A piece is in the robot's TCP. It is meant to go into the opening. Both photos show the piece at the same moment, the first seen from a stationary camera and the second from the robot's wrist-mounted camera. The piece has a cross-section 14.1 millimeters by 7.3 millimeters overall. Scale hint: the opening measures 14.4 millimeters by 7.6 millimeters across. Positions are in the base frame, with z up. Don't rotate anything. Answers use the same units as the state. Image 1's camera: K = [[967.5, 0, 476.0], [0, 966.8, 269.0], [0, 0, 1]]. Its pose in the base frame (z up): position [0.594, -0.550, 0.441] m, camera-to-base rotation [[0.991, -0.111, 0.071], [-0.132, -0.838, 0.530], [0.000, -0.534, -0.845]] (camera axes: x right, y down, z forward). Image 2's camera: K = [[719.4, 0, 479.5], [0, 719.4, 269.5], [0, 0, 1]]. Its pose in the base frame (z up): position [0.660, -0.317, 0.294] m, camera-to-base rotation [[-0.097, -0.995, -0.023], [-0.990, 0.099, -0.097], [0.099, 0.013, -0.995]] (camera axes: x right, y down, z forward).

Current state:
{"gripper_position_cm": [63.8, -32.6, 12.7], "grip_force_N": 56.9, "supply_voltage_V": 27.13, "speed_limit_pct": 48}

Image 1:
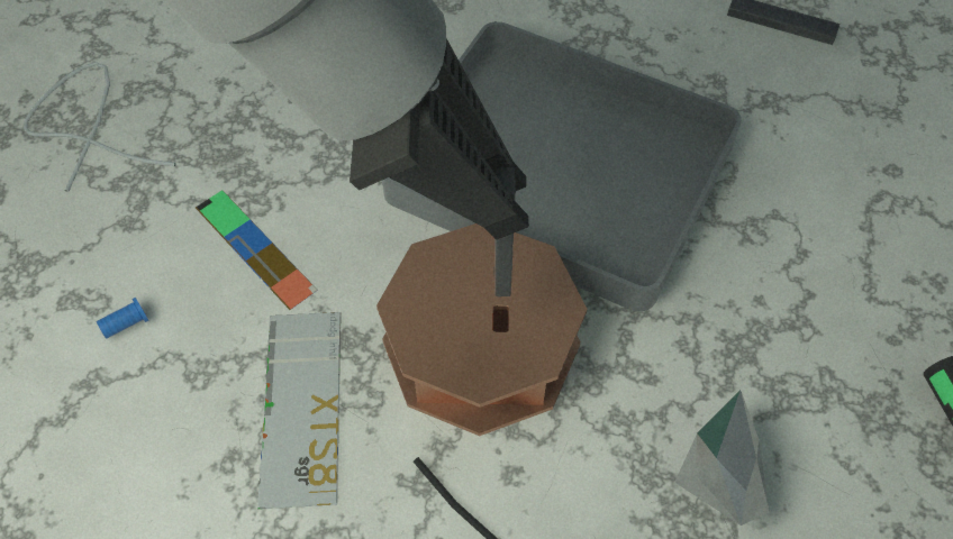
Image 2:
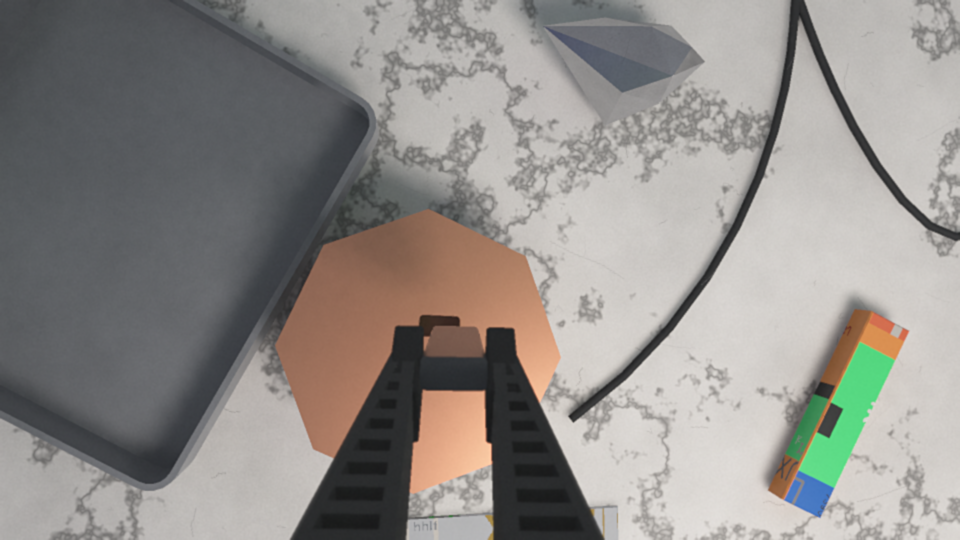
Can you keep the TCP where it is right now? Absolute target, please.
[63.8, -32.6, 12.7]
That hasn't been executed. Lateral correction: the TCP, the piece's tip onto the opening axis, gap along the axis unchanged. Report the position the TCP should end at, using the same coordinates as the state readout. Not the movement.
[63.9, -32.3, 12.7]
